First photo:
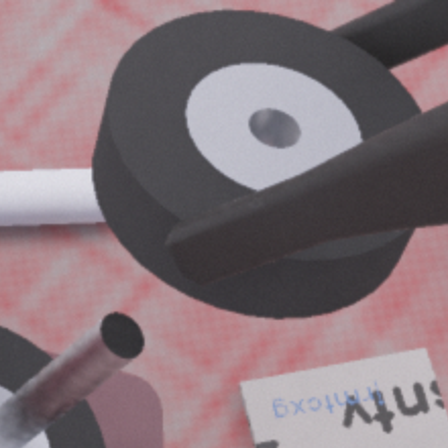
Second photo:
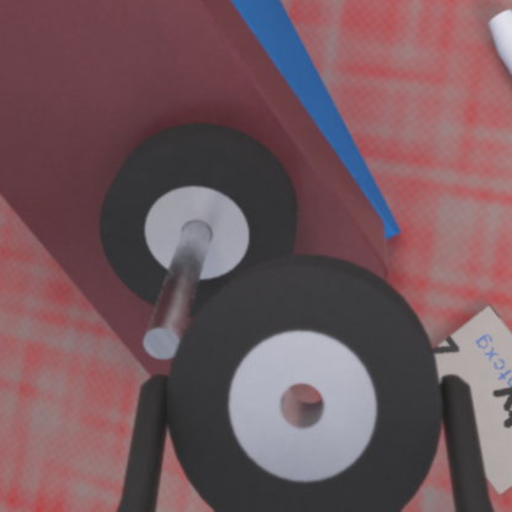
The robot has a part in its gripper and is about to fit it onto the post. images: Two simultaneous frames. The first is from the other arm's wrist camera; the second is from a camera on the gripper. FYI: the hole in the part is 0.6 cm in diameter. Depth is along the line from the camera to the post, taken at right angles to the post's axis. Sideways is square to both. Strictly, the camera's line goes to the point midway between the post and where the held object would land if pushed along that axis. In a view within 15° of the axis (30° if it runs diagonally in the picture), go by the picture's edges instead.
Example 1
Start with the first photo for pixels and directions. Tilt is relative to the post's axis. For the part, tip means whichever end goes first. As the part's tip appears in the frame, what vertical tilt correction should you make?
Tip tilted up
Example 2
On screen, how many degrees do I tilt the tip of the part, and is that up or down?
21°, up
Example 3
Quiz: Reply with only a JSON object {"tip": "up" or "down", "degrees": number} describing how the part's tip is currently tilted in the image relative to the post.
{"tip": "down", "degrees": 21}
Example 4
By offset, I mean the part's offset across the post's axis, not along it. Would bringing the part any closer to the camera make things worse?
No
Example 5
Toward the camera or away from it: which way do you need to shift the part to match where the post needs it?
Toward
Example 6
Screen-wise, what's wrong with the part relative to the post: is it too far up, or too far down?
It's too far up on the screen.
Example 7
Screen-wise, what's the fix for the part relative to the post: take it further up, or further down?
Take it further down on the screen.
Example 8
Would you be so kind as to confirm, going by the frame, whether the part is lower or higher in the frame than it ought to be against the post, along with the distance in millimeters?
Higher, 3 mm
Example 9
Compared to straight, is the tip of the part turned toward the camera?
No
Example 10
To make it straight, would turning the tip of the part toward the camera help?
Yes
